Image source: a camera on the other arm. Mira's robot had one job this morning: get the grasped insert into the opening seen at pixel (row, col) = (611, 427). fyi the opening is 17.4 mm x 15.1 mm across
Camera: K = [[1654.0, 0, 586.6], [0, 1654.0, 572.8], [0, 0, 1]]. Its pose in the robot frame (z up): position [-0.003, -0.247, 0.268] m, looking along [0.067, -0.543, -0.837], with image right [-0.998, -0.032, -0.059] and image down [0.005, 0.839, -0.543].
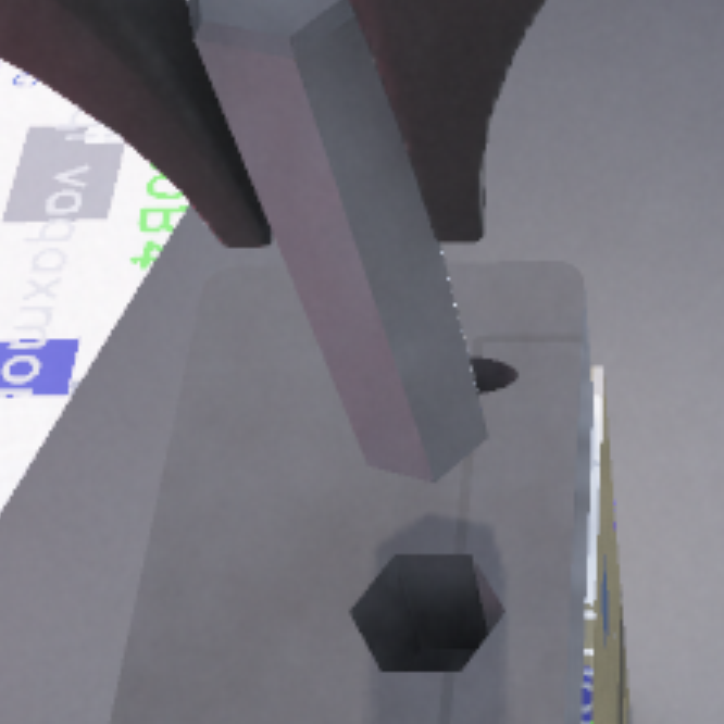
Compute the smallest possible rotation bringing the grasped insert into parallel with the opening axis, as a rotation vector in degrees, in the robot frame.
[10, 0, 0]
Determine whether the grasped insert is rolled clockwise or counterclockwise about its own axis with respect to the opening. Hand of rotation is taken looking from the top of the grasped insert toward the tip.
Clockwise
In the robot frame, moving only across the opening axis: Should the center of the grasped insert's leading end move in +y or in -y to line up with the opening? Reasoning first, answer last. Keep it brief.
Move right ≈ -4.4 mm, along [-0.96, -0.28, 0.00]
Move away from the camera ≈ -15.6 mm, along [0.28, -0.96, 0.00]
y: -4.4 × -0.28 + -15.6 × -0.96 = 16.2 mm
=> +y
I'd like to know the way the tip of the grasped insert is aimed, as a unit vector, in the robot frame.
[0.00, -0.17, -0.99]
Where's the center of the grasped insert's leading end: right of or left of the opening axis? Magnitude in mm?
Right, 4.4 mm
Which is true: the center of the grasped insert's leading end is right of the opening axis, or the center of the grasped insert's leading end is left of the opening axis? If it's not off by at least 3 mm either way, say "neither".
Right
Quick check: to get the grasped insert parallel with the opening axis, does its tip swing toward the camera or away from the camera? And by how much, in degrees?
Toward, 9°
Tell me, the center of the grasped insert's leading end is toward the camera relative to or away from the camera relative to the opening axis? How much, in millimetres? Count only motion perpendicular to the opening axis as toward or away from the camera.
Away, 15.6 mm
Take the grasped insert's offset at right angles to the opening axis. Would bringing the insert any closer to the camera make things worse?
No
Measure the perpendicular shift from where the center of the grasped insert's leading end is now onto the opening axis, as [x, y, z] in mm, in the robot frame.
[-0.1, 16.2, 0.0]
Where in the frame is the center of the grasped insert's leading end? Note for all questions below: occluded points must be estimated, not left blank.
(423, 425)
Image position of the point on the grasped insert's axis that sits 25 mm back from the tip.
(382, 300)
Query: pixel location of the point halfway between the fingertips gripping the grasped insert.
(354, 223)
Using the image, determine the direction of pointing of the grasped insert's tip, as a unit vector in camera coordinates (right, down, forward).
[0.06, 0.40, 0.92]
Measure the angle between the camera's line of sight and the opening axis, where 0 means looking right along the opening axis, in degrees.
33°
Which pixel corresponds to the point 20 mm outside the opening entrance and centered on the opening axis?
(399, 506)
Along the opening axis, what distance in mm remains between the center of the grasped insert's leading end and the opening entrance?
12.2 mm
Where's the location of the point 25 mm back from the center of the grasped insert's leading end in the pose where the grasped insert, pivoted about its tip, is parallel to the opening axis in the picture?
(386, 265)
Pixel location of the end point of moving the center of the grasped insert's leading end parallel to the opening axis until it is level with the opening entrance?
(438, 491)
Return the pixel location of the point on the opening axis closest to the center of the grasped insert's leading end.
(410, 550)
